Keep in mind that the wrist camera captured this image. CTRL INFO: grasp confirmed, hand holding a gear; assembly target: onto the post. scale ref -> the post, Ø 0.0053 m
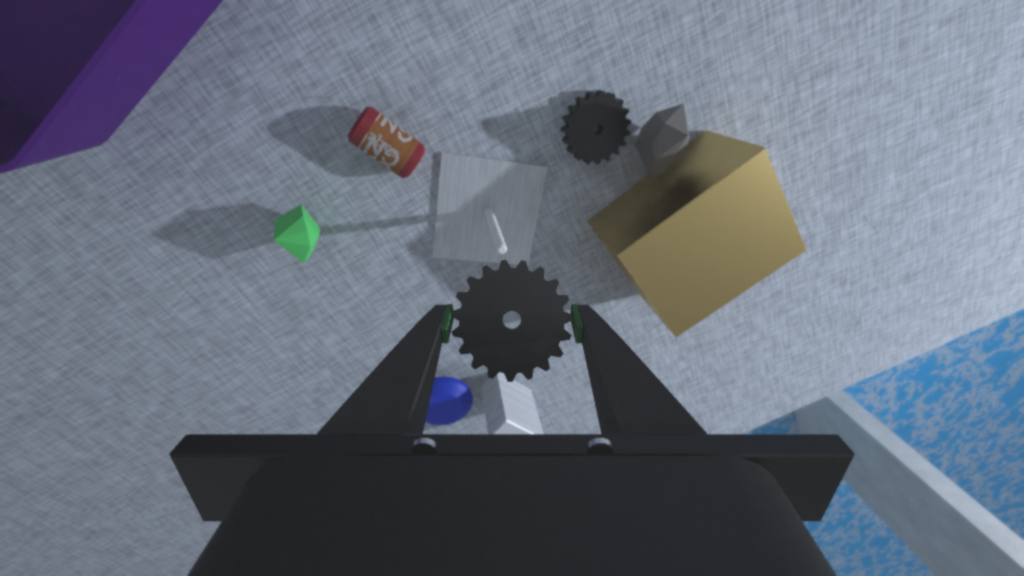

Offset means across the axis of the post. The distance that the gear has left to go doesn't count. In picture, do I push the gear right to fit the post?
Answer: Yes
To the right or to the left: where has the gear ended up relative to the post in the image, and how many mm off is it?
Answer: To the left, 5.0 mm
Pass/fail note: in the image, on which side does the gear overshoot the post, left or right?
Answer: Left
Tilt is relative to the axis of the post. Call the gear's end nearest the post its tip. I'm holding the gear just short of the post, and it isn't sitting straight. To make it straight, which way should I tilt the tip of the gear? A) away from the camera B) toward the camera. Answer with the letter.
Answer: B
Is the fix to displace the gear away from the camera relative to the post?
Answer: Yes
